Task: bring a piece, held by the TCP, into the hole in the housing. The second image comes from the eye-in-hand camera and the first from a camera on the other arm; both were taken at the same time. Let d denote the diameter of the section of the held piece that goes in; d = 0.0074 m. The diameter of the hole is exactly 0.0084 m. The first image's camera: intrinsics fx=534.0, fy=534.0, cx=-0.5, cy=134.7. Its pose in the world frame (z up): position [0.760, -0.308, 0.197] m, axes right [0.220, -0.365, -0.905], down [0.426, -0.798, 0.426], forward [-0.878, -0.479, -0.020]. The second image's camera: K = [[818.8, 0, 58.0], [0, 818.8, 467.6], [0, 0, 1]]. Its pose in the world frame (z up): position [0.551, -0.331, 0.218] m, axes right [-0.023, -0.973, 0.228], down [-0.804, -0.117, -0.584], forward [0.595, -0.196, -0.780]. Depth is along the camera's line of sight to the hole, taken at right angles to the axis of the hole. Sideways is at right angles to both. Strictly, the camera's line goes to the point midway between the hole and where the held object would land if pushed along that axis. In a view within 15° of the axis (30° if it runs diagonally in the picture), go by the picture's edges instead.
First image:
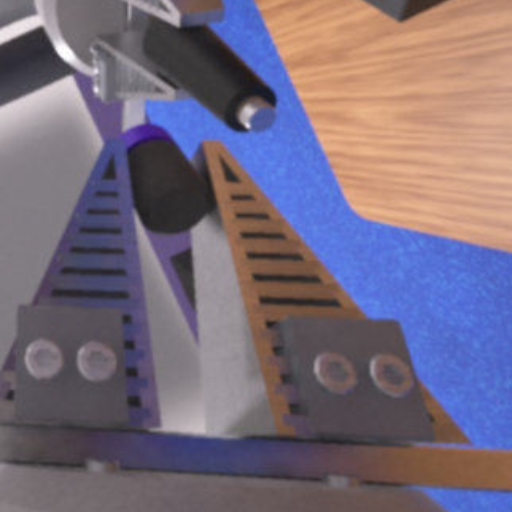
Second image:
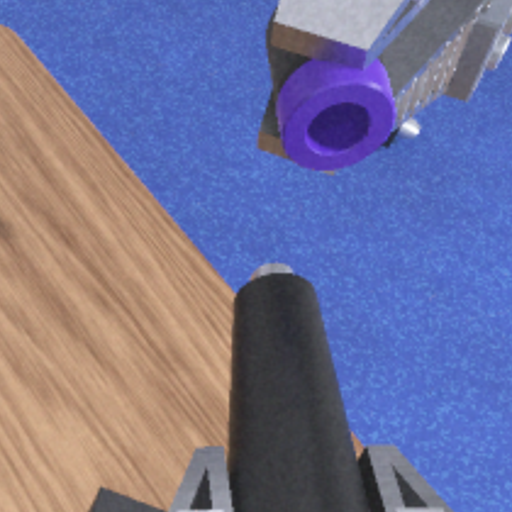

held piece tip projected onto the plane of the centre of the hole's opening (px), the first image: (264, 122)
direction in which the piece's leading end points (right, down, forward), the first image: [0.13, 0.52, -0.85]
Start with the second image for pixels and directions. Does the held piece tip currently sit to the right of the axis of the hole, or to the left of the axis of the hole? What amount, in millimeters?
left, 13.0 mm
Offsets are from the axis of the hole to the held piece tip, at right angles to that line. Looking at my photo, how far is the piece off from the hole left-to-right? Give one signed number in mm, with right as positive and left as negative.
-13.0 mm
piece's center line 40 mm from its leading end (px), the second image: (292, 480)
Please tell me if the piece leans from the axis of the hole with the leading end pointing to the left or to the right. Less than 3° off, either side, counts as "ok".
ok
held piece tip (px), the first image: (262, 120)
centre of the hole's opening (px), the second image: (338, 129)
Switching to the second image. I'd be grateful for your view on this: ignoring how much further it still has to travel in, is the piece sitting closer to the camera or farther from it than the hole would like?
farther
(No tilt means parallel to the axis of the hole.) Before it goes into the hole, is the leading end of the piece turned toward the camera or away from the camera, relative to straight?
away
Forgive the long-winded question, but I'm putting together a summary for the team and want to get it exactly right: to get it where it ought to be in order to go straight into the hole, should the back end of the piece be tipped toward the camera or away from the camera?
Away
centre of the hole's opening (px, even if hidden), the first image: (142, 150)
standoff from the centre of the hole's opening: 1.0 mm
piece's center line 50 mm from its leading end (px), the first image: (177, 42)
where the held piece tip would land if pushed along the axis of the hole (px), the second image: (271, 273)
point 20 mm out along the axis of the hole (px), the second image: (360, 238)
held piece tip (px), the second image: (271, 277)
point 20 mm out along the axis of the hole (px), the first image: (119, 113)
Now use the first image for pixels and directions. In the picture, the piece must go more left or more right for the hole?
More left
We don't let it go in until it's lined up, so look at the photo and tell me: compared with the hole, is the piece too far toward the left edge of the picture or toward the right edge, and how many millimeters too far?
Toward the right edge, 26.1 mm
